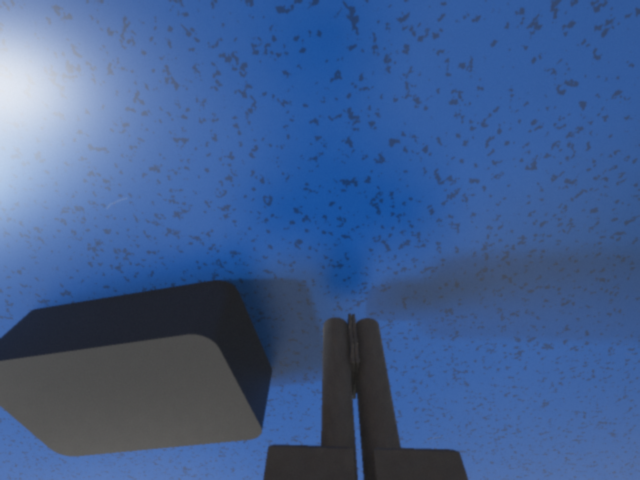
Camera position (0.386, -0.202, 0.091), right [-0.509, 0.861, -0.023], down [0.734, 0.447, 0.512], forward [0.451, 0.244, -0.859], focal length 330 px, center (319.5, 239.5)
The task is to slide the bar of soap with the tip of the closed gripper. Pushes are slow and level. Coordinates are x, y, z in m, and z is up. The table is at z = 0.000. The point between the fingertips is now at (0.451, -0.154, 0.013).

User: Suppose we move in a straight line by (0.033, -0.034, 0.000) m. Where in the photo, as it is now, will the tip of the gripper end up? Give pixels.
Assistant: (215, 352)

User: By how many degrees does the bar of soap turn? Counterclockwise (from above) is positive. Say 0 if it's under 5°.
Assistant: 0
